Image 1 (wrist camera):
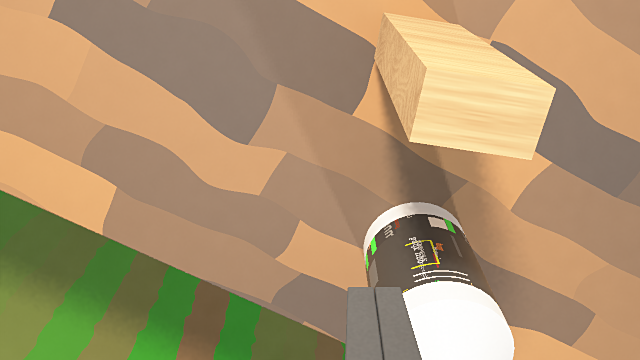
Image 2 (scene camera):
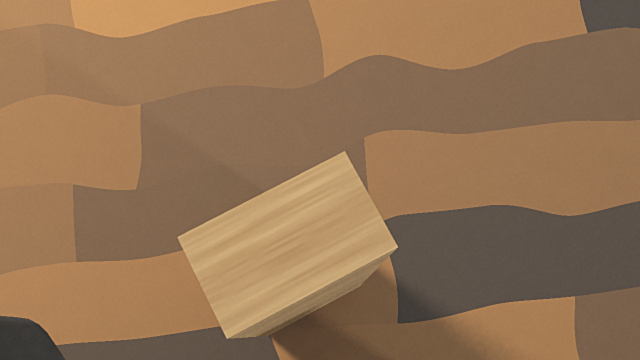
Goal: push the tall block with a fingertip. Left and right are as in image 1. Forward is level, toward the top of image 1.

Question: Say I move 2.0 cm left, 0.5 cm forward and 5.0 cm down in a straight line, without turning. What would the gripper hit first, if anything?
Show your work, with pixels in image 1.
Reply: Path of the gripper's tip: [372, 322] to [286, 190]
Height above the table: 20.2 cm to 15.2 cm
Nothing is in the way.
Answer: Nothing
